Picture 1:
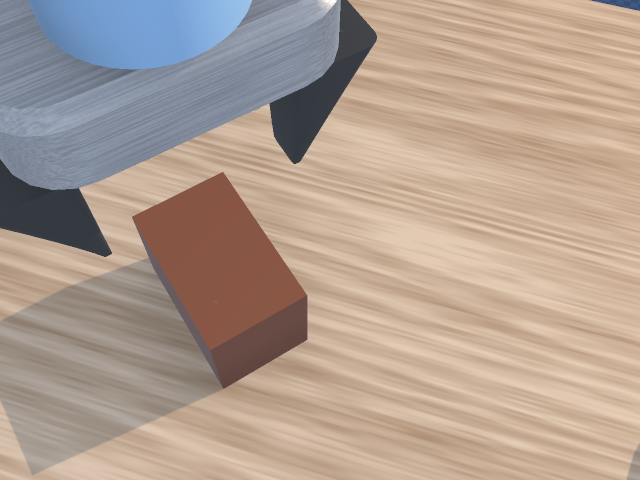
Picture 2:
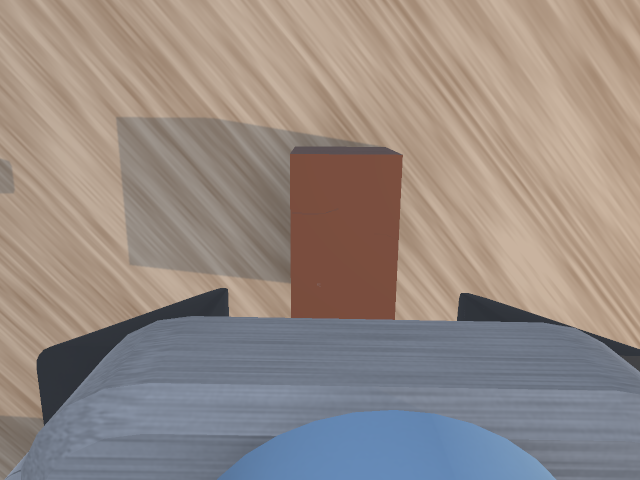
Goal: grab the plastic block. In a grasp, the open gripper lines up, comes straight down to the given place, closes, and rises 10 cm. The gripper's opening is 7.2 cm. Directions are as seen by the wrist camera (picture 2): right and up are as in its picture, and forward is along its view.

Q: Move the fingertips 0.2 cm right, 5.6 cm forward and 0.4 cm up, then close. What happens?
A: The fingers miss it, and close on air.
